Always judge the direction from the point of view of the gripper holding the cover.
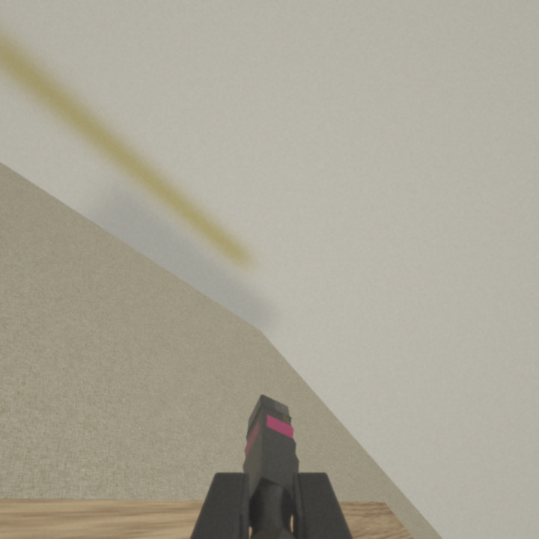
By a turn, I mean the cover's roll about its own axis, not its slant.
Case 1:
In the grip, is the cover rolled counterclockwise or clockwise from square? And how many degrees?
clockwise, 26°
